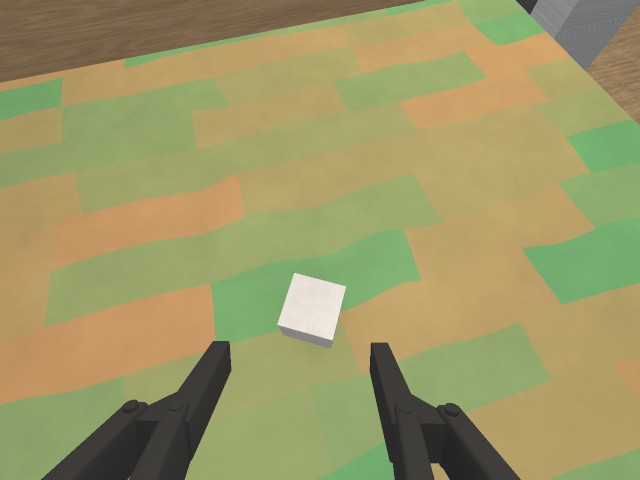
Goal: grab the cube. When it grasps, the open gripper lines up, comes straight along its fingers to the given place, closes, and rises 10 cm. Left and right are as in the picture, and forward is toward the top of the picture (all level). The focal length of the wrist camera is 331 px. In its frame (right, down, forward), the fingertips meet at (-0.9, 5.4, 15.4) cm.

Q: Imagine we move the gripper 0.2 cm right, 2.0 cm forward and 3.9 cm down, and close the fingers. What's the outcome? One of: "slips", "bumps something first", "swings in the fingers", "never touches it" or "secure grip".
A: slips
